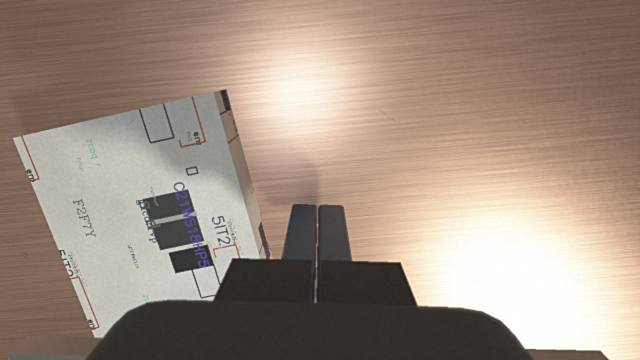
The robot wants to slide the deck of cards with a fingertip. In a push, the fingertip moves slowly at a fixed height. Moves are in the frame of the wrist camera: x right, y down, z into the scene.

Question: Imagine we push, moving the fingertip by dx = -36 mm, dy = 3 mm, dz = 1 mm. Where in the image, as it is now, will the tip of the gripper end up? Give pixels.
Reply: [216, 231]

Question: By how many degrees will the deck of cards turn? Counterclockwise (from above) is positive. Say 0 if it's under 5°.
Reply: 0

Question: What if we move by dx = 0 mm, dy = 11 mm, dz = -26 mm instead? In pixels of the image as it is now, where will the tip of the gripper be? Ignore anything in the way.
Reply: [317, 270]

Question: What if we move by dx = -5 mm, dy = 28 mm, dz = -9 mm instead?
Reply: [303, 310]
